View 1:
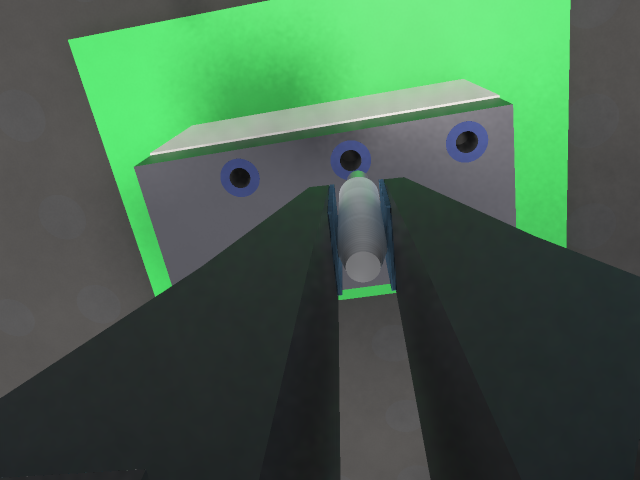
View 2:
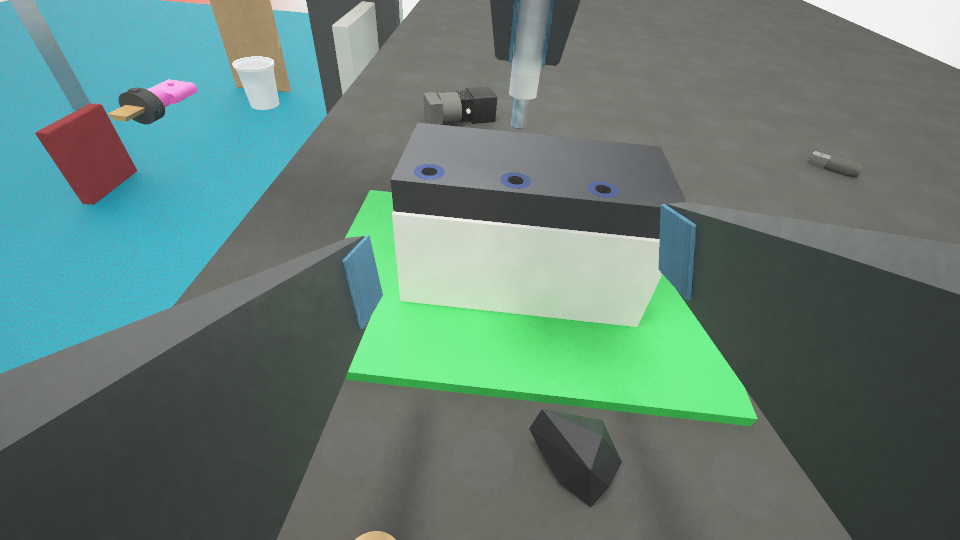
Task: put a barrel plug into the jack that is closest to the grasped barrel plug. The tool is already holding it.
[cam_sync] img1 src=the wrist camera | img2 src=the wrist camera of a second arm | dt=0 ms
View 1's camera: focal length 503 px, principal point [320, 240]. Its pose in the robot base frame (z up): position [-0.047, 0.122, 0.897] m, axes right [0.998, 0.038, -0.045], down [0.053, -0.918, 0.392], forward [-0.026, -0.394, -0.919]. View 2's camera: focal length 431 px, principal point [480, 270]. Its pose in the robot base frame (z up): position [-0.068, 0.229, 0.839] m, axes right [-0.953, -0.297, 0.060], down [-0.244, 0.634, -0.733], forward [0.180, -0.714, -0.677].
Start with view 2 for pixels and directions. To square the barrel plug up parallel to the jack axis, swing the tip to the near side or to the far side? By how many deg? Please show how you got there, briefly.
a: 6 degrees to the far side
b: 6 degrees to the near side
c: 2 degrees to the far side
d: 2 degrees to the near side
If it were straight, the barrel plug would be seen about 66° from end-on
It's seen about 68° from end-on
Its rear end leans 68 - 66 = 2° to the far side, so its tip points to the near side
=> c
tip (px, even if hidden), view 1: [357, 180]
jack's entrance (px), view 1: [350, 160]
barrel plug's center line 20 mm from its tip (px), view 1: [359, 210]
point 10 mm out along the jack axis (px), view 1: [351, 169]
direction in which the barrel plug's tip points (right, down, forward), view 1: [0.05, -0.43, 0.90]
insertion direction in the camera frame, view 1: [0.04, -0.39, 0.92]
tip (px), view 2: [518, 127]
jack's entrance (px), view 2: [515, 180]
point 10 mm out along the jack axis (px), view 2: [518, 156]
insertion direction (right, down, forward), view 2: [-0.06, 0.73, 0.68]
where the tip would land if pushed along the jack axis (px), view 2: [511, 179]
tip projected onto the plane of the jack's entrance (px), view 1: [356, 159]
